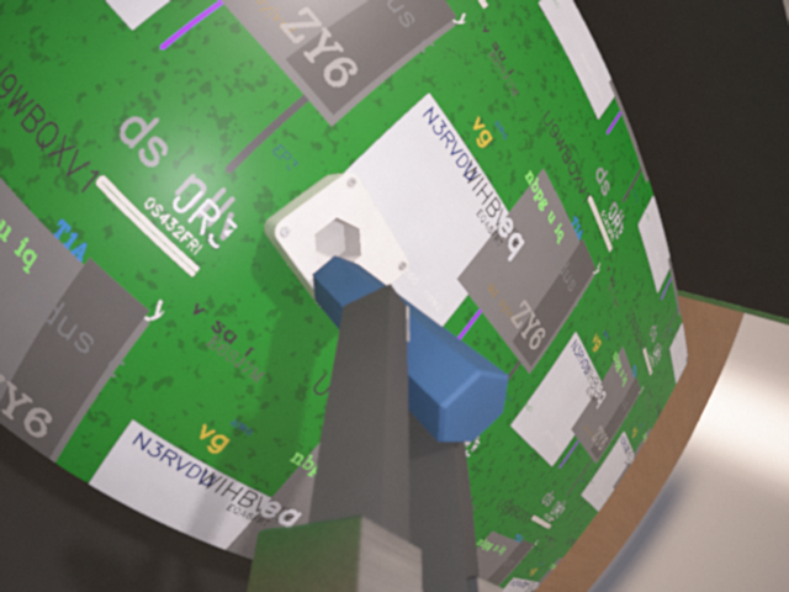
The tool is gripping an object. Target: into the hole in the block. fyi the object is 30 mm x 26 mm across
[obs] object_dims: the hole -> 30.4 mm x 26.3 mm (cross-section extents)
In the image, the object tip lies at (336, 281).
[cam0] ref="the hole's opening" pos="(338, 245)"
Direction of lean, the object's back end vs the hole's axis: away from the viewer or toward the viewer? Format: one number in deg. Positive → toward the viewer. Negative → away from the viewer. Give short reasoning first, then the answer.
Tip at (336, 281)
50 mm back along its center line: (378, 321)
If it were straight, that would be at (380, 305)
The difference has a component of 5.4 px away from the viewer
At about 2.02 px/mm, that's 5.4 / 2.02 = 2.7 mm
Its back end leans asin(2.7 / 50) = 3° that way, so its tip points toward the viewer
So: -3

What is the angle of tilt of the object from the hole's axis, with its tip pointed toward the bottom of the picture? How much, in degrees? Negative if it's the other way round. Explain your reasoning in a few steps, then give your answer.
Tip at (336, 281)
50 mm back along its center line: (378, 321)
If it were straight, that would be at (380, 305)
The difference has a component of 16.5 px toward the bottom of the picture
At about 2.38 px/mm, that's 16.5 / 2.38 = 6.9 mm
Its back end leans asin(6.9 / 50) = 8° that way, so its tip points toward the top of the picture
So: -8

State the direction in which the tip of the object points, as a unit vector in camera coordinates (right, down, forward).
[-0.49, -0.35, 0.80]

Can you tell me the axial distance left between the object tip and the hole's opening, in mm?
7.9

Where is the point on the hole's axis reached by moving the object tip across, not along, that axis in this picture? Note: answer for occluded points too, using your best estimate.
(344, 246)

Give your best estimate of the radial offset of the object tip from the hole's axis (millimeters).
18.5
